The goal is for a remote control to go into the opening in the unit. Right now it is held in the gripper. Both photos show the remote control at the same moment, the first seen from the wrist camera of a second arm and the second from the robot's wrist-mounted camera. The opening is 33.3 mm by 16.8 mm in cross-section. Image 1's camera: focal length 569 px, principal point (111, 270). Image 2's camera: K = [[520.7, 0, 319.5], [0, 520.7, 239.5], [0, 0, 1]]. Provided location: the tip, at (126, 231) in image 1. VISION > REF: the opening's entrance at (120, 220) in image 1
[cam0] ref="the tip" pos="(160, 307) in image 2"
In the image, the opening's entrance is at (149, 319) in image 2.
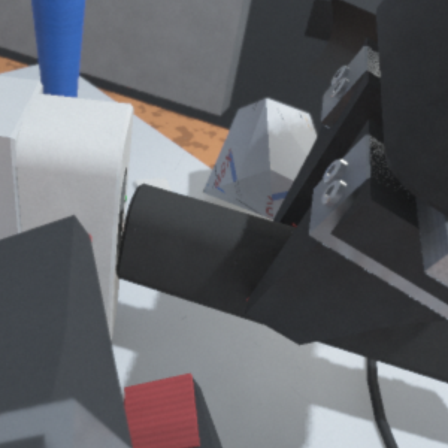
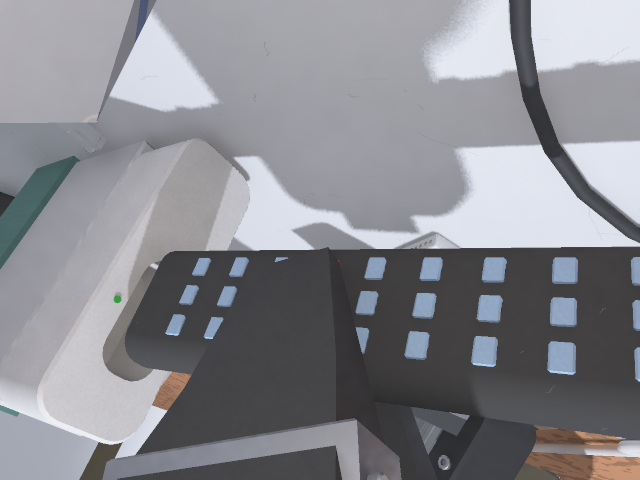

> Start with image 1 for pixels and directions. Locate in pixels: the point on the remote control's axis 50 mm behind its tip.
(289, 281)

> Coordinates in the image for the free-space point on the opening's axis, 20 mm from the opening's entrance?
(187, 229)

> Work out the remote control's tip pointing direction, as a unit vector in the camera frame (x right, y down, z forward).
[-0.94, -0.30, 0.14]

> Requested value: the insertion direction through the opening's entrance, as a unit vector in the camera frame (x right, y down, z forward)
[-0.99, -0.13, 0.07]

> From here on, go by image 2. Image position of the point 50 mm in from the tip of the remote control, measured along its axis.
(319, 317)

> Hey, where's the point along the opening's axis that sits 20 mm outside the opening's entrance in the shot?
(194, 322)

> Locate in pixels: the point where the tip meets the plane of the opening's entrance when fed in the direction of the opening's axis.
(156, 307)

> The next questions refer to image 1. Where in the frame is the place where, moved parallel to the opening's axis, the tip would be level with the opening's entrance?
(120, 230)

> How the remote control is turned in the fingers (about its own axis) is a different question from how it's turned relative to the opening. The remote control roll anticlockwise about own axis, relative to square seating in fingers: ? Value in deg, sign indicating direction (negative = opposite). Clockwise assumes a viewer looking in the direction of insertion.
0

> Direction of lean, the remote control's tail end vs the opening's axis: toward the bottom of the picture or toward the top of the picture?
Down

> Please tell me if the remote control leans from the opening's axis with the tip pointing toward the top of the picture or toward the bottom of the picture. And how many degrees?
Up, 10°

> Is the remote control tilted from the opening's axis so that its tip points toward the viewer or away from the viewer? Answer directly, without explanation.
Away

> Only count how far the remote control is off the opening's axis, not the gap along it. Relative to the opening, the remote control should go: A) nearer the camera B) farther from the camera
A

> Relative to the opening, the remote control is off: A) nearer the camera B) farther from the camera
B

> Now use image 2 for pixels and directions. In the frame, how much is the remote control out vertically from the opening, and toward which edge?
3.4 mm, toward the top edge
